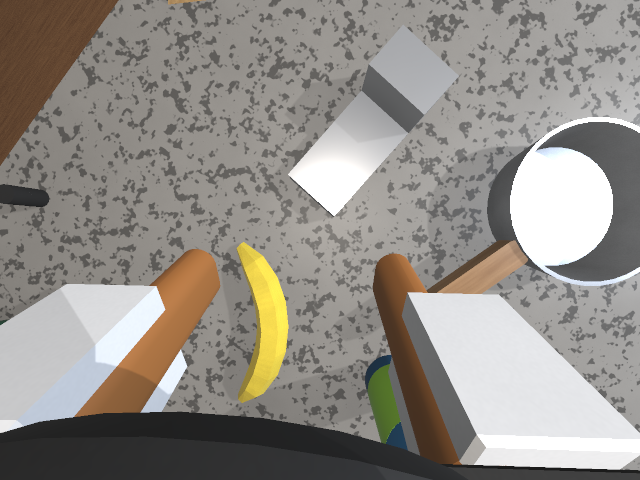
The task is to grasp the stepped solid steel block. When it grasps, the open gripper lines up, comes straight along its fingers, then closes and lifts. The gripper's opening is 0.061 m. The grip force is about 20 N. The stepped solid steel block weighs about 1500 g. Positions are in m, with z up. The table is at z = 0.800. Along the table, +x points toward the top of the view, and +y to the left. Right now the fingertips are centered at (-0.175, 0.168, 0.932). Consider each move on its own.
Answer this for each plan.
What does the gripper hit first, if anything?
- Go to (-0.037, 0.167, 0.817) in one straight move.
The stepped solid steel block
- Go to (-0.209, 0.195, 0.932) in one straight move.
Nothing
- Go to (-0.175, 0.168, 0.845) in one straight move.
Nothing
